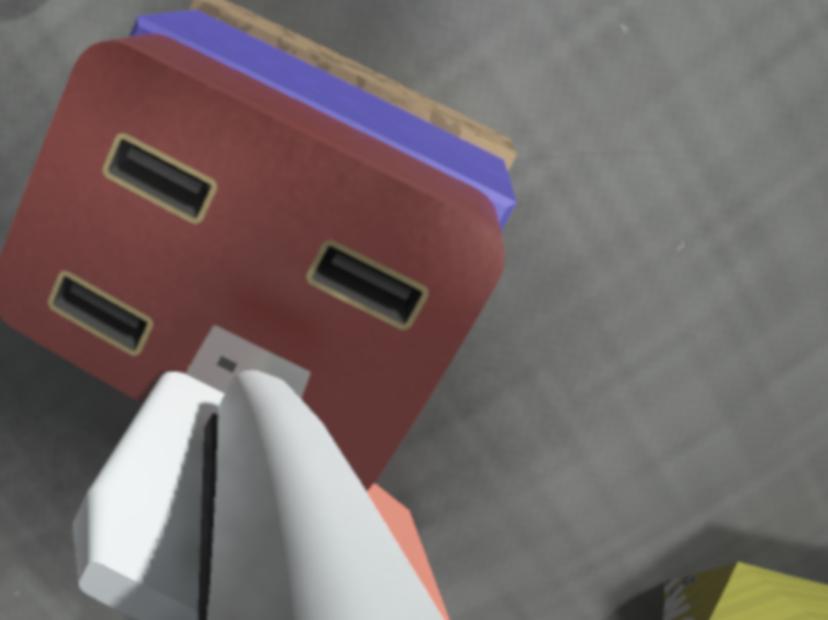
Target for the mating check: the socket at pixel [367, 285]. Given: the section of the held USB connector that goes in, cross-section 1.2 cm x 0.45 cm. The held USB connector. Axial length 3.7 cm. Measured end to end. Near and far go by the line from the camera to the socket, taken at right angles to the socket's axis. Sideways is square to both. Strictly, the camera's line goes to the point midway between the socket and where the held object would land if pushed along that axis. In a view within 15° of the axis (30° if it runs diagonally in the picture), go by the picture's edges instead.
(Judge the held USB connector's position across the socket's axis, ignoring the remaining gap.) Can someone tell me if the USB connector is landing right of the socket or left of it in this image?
It's landing left of it.

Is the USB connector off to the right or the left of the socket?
It's off to the left.

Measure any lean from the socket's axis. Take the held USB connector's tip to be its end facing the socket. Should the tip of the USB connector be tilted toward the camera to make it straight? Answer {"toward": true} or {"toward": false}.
{"toward": false}

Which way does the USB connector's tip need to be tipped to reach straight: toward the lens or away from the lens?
Away from the lens, by 9°.

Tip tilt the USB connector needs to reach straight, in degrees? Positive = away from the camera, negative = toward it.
+9°

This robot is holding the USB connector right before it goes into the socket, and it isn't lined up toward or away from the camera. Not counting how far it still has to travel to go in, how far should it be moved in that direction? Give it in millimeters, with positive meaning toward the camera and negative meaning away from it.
+11.1 mm

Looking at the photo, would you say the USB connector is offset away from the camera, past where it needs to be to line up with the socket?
Yes
